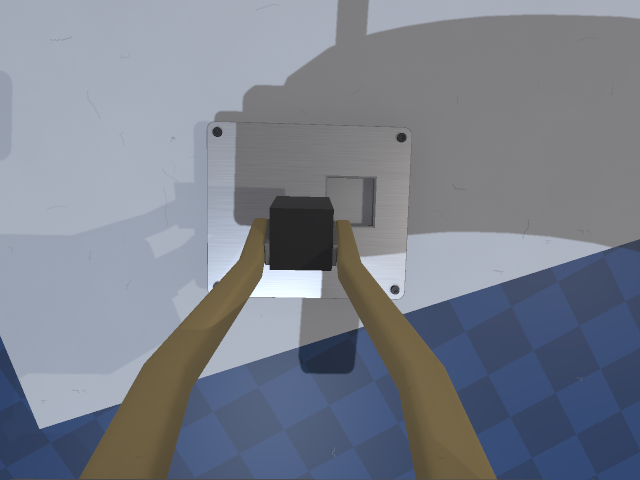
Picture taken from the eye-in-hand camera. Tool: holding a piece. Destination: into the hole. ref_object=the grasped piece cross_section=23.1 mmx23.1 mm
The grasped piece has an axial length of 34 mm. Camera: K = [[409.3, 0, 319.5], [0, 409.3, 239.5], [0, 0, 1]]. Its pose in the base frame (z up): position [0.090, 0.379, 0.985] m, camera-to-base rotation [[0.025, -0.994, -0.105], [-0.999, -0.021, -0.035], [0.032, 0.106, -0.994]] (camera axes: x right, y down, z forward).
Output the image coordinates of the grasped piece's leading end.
(302,222)

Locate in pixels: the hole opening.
(350,201)

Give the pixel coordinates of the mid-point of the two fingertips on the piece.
(301,229)

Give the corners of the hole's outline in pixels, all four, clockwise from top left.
(327,177), (374,178), (373,225), (326,224)

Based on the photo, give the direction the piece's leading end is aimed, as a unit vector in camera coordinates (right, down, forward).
[-0.03, -0.23, 0.97]

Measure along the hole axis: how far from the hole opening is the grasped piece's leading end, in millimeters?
Unclear from nearly end-on: about 20 to 43 mm. A look from the side would settle it.

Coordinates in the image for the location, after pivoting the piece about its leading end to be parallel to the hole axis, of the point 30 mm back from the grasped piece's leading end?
(301,227)

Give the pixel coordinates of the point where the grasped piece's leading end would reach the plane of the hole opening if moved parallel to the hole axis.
(303,218)

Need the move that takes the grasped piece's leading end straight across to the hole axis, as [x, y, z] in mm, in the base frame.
[9.4, -24.2, 0.0]

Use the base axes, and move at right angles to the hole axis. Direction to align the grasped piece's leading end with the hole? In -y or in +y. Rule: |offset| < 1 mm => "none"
-y

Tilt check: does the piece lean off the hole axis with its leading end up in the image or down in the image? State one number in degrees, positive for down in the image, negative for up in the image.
-7

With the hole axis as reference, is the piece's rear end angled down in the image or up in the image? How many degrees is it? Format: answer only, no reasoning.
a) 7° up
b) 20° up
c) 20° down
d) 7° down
d

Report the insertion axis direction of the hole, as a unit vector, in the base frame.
[0.00, 0.00, -1.00]

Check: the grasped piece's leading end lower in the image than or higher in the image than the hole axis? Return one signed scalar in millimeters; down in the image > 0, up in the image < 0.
8.7
